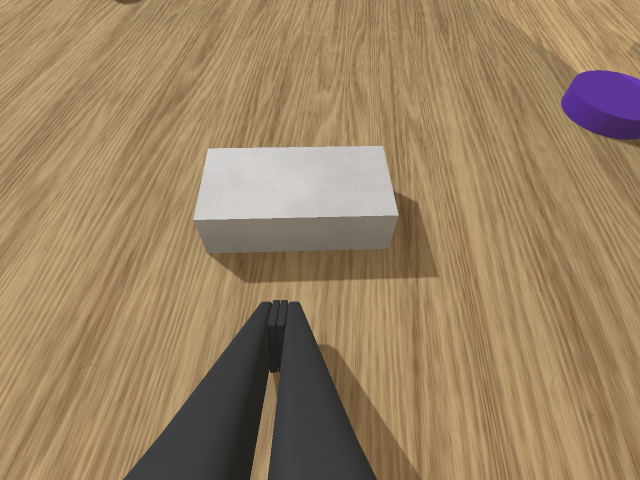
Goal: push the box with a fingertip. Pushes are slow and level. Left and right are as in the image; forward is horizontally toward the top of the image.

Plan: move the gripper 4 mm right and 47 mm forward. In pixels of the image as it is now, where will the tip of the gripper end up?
(297, 218)

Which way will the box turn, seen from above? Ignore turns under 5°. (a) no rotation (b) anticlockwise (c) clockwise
a

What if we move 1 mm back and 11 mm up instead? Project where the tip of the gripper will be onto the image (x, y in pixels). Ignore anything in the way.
(278, 310)
